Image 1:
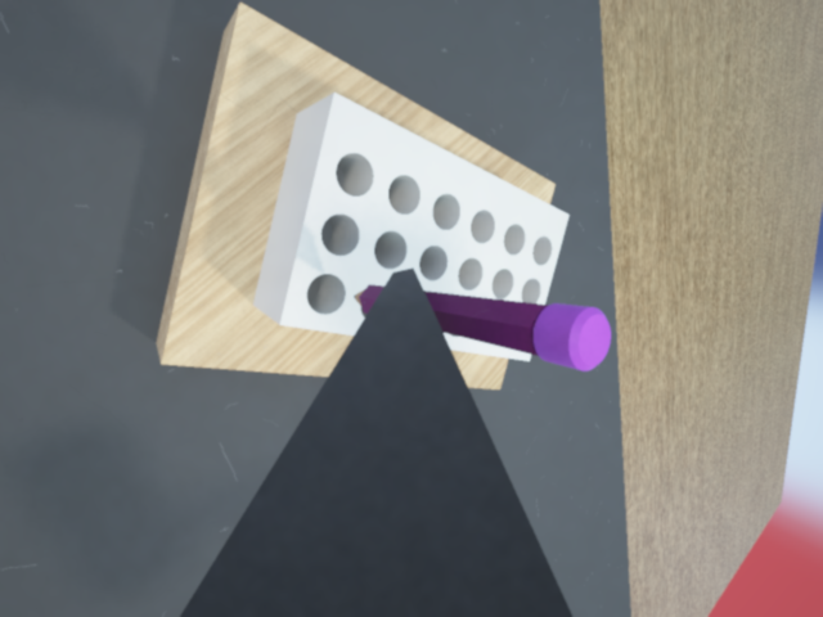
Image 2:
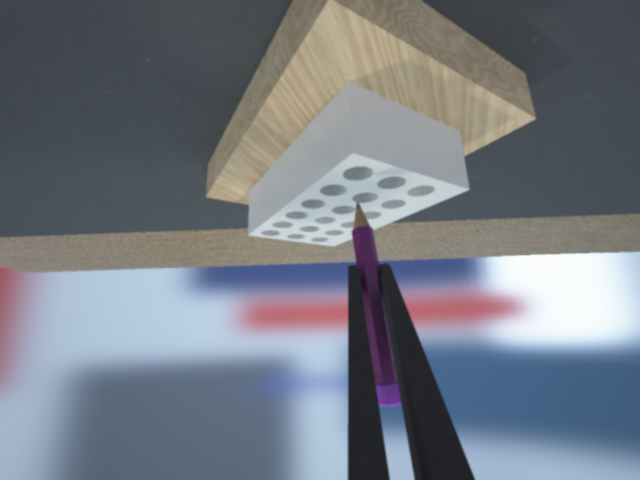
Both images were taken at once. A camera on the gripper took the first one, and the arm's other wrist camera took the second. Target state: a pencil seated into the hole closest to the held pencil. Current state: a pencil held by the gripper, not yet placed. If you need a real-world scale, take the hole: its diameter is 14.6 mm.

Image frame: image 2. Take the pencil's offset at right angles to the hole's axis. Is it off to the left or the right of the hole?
left

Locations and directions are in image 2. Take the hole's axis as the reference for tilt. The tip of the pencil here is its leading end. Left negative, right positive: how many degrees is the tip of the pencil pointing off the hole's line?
-5°

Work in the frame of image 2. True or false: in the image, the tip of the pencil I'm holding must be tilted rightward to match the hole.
True

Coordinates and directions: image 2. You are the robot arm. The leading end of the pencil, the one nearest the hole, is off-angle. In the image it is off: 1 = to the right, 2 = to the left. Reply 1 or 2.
2

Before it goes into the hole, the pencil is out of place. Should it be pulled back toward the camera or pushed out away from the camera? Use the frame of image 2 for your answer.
Pulled back

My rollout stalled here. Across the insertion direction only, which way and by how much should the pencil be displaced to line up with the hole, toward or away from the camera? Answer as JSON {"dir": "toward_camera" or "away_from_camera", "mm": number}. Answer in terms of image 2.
{"dir": "toward_camera", "mm": 4.7}
